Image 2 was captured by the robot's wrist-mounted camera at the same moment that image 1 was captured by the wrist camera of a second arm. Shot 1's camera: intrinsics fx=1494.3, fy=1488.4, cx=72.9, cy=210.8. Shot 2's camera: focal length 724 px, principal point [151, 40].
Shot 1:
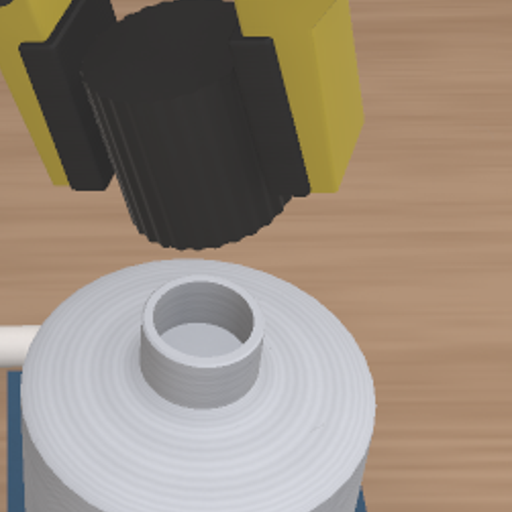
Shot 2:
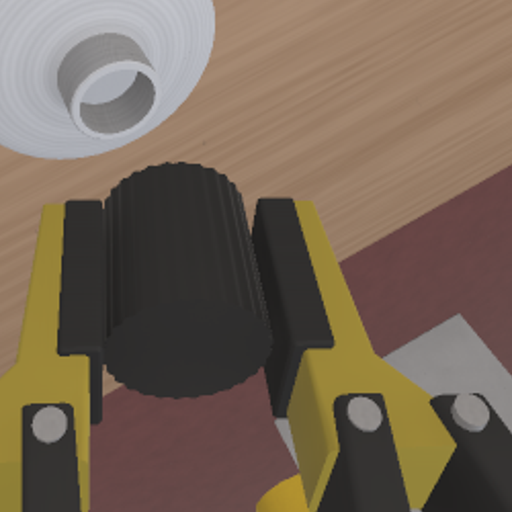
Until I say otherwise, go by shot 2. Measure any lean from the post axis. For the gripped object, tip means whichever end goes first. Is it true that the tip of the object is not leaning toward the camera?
Yes
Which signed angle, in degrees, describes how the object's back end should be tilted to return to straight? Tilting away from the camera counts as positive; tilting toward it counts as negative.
+6°
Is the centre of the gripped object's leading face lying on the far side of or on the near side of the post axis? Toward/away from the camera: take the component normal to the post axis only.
Far side
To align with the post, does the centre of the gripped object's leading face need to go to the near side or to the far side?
Near side
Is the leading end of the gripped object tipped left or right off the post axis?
Right
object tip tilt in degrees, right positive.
16
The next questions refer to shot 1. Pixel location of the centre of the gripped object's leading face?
[212, 193]
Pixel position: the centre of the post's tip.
[203, 318]
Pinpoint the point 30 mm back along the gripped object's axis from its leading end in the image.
[167, 48]
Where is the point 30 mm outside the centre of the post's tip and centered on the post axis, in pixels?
[213, 202]
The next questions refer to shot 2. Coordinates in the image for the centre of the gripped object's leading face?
[172, 213]
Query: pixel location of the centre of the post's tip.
[117, 102]
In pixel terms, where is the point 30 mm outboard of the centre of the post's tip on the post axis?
[165, 190]
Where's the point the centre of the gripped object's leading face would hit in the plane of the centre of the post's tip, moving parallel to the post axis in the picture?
[118, 109]
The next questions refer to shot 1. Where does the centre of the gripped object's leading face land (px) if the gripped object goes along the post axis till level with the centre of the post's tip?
[200, 327]
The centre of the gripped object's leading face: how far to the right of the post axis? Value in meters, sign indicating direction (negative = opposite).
0.000
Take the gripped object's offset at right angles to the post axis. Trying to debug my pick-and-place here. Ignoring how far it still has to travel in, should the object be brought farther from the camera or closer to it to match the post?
Farther
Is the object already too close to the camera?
Yes
